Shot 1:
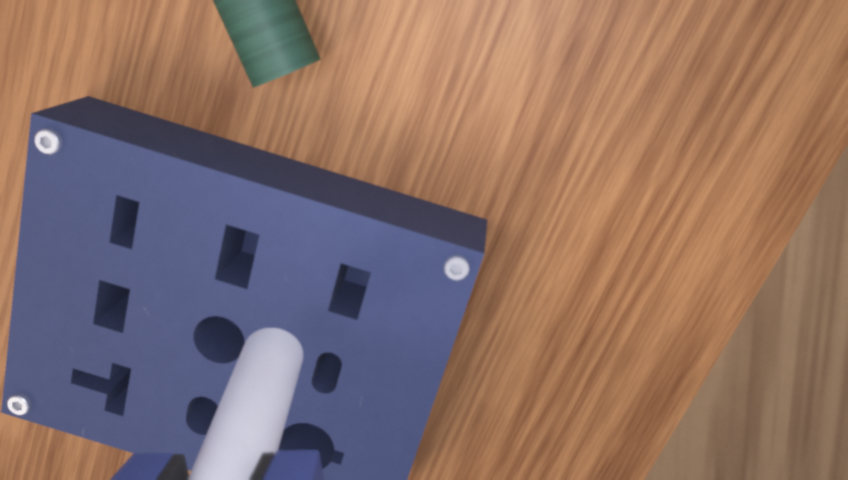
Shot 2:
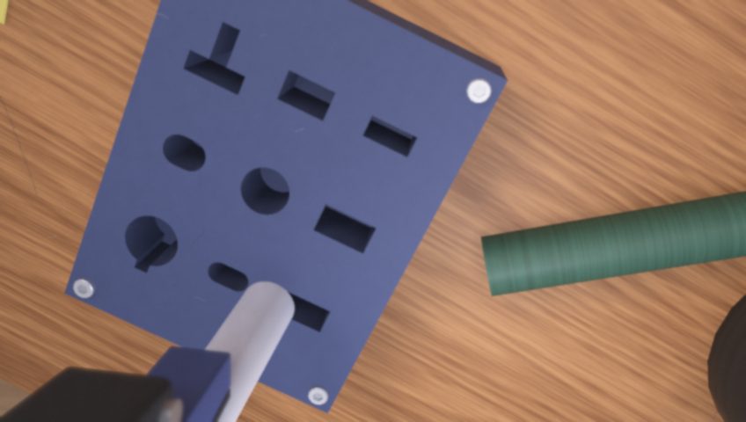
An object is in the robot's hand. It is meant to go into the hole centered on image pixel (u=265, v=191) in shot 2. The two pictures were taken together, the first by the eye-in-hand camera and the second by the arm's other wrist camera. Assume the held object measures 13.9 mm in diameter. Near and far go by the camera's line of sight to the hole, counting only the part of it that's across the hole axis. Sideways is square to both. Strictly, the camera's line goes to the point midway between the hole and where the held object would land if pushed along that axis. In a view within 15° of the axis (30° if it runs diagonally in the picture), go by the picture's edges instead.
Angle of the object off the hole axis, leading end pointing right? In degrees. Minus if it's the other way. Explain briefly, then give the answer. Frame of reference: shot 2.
Leading end at (270, 301)
20 mm back along its center line: (243, 346)
If it were straight, that would be at (249, 340)
The difference has a component of 7.1 px left
At about 4.12 px/mm, that's 7.1 / 4.12 = 1.7 mm
Its back end leans asin(1.7 / 20) = 5° that way, so its leading end points right
Answer: 5

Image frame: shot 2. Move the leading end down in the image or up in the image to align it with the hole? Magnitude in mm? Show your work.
Leading end at (270, 301), hole at (265, 191)
Gap along the axis ≈ 21.9 mm
Pushed straight in, it lands at (288, 267)
Its miss has a component of 76.0 px down in the image
Scale that way ≈ 3.23 px/mm
Offset = 76.0 / 3.23 = 23.5 mm
Answer: Up, 23.5 mm

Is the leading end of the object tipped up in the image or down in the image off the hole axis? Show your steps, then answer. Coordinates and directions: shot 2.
Leading end at (270, 301)
20 mm back along its center line: (243, 346)
If it were straight, that would be at (249, 340)
The difference has a component of 6.4 px down in the image
At about 3.7 px/mm, that's 6.4 / 3.7 = 1.7 mm
Its back end leans asin(1.7 / 20) = 5° that way, so its leading end points up in the image
Answer: Up

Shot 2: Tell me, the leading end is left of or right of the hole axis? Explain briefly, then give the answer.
Leading end at (270, 301), hole at (265, 191)
Gap along the axis ≈ 21.9 mm
Pushed straight in, it lands at (288, 267)
Its miss has a component of 19.8 px right
Scale that way ≈ 3.39 px/mm
Offset = 19.8 / 3.39 = 5.8 mm
Answer: Right
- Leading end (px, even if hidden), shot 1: (274, 350)
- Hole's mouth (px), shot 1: (219, 340)
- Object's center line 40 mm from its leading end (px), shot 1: (235, 463)
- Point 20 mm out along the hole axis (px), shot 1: (189, 377)
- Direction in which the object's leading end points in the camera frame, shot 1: [0.00, -0.41, 0.91]
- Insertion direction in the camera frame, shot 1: [0.10, -0.34, 0.94]
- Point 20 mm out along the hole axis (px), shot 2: (245, 215)
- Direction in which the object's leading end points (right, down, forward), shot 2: [0.18, -0.41, 0.89]
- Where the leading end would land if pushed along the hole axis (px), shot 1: (298, 311)
